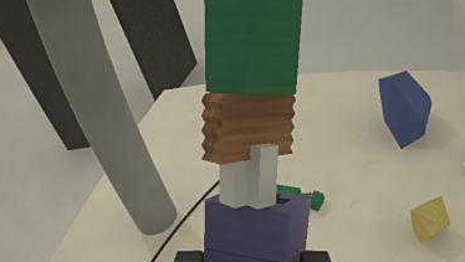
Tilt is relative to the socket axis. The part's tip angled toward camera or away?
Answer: away

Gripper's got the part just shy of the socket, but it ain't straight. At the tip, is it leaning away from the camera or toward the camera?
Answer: Away

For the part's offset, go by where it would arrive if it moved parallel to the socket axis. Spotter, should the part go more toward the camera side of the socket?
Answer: No

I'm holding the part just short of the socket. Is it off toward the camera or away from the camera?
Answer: It's off toward the camera.

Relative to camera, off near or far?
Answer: Near

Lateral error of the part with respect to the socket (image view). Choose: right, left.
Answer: Left
